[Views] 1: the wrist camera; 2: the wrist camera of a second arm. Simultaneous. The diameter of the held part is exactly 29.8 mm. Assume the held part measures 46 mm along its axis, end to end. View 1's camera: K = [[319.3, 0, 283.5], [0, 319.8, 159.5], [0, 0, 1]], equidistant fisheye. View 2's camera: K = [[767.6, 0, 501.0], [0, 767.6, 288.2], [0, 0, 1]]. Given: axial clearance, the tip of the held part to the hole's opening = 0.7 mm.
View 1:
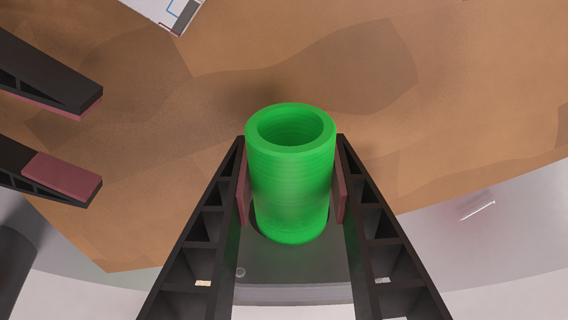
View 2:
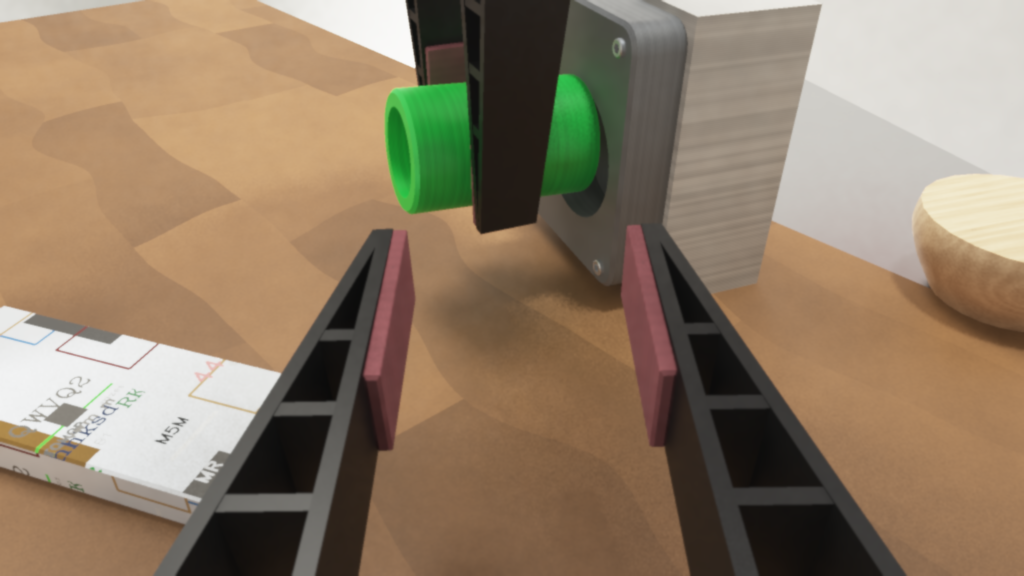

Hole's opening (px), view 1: (288, 209)
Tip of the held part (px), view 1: (291, 215)
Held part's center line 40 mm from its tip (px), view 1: (290, 140)
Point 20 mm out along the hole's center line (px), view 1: (287, 175)
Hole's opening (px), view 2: (576, 150)
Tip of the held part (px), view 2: (572, 133)
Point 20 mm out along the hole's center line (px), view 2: (504, 161)
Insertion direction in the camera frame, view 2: [0.93, -0.20, 0.31]
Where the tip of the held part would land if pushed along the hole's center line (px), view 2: (575, 133)
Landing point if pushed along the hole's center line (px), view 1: (291, 216)
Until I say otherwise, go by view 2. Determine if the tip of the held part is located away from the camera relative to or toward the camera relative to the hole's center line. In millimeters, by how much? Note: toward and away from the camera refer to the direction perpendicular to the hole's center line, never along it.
Toward, 1 mm
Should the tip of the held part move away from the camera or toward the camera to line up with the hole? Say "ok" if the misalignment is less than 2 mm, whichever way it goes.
ok
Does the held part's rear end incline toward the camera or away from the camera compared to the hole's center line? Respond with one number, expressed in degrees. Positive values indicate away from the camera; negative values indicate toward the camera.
-1
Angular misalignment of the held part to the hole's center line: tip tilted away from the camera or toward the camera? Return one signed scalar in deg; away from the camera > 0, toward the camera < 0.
1
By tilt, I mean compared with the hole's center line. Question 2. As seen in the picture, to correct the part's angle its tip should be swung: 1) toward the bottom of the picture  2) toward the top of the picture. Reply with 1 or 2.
2
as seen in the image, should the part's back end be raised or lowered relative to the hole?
it should be lowered.
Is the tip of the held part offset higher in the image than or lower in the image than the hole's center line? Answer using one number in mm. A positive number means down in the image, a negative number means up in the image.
-4
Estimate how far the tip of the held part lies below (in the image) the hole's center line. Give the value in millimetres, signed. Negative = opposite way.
-4
